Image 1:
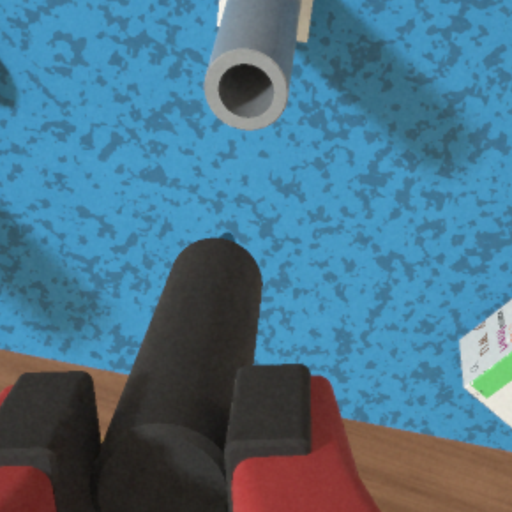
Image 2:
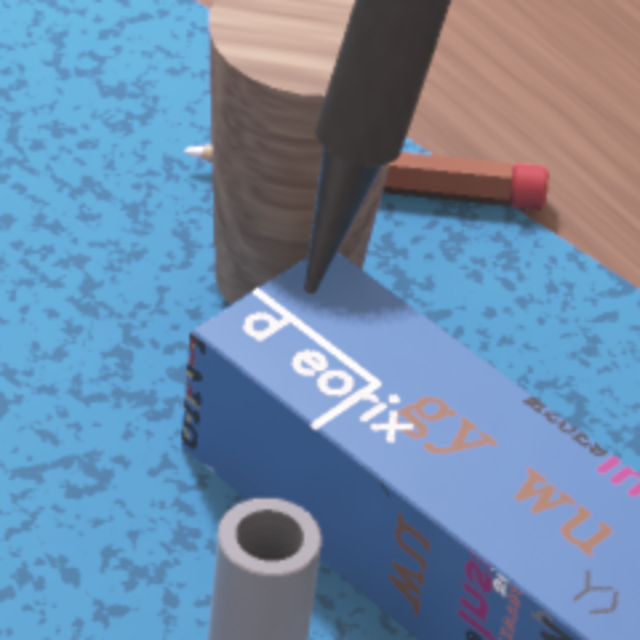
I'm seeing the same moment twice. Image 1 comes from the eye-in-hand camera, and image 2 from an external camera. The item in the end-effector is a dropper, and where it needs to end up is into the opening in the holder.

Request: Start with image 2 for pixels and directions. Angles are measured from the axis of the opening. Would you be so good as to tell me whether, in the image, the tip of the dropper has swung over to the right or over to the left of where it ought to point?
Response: It has swung 9.6° over to the left.
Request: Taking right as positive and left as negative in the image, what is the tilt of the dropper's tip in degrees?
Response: -9.6°
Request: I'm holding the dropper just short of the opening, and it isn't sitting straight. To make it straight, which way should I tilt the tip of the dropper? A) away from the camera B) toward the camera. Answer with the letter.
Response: A
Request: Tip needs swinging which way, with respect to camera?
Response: Away from the camera.
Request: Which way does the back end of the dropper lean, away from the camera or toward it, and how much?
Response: Away from the camera, 13.9 degrees.
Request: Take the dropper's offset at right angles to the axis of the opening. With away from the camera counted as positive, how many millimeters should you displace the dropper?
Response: 1.0 mm
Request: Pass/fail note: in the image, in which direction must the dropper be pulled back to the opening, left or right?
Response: Left
